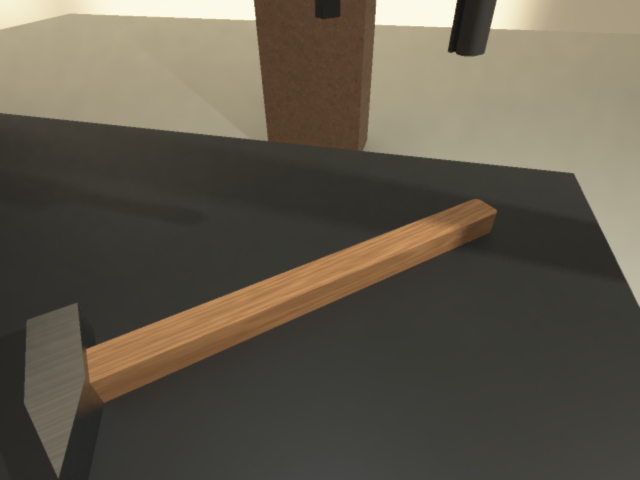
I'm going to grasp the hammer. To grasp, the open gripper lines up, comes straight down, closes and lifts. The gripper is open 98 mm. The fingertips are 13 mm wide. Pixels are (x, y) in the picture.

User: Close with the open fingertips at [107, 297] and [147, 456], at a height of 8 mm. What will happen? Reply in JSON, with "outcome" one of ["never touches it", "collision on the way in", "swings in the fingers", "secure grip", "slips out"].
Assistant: {"outcome": "secure grip"}
